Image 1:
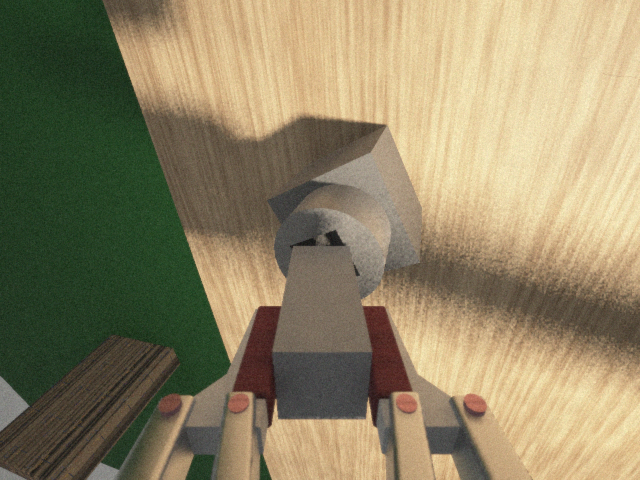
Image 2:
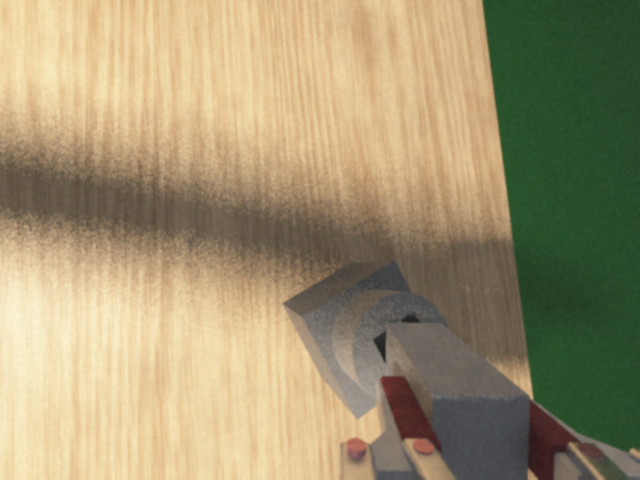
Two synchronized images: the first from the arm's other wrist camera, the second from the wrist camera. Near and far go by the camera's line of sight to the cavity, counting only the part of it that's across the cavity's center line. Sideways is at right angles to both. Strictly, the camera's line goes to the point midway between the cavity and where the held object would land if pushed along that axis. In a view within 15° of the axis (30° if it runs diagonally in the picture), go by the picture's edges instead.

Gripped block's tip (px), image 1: [321, 270]
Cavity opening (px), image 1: [324, 260]
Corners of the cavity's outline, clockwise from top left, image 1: [289, 245], [335, 229], [360, 275], [314, 287]
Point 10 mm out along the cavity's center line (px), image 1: [318, 272]
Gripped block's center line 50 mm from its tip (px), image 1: [321, 351]
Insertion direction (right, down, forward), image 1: [0.29, -0.50, 0.82]
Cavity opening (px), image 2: [406, 348]
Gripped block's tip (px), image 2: [413, 349]
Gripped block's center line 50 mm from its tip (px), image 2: [458, 412]
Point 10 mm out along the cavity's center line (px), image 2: [418, 353]
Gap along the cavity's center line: 7 mm
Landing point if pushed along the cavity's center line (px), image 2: [405, 346]
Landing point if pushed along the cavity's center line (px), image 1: [325, 262]
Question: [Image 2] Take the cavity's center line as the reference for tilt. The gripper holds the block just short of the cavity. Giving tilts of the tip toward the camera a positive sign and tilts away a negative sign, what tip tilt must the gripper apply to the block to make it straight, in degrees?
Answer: +12.7°
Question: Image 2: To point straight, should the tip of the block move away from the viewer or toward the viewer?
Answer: toward
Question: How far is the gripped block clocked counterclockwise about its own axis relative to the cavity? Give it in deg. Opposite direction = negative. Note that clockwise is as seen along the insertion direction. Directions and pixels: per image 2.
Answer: -28.1
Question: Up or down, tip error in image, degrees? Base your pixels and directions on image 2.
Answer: Up 13.8°
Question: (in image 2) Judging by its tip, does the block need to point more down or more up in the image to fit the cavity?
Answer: down
